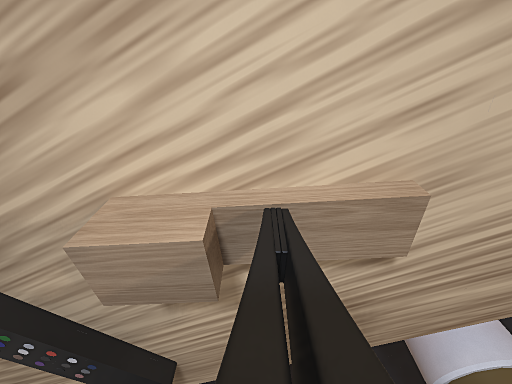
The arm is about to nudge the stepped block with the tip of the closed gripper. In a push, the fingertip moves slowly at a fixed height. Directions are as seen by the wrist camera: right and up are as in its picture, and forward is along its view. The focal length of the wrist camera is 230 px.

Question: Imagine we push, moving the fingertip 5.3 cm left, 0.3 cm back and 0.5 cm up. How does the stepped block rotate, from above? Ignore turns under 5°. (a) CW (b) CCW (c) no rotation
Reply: b

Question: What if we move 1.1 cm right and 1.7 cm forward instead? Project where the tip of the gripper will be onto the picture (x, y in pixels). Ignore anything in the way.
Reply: (293, 218)

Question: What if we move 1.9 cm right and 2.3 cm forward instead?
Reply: (305, 216)

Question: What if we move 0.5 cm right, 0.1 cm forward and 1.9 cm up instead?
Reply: (286, 180)

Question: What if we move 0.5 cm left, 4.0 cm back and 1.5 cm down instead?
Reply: (267, 291)

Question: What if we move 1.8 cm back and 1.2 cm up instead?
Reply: (278, 196)
